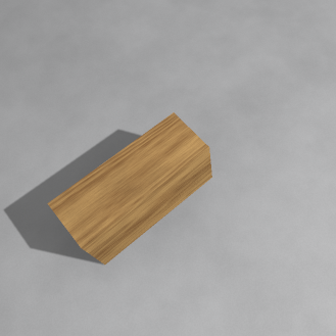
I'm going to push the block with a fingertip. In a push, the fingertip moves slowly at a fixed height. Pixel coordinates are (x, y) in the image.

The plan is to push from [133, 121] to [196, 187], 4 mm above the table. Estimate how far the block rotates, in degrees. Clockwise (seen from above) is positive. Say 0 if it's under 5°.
45
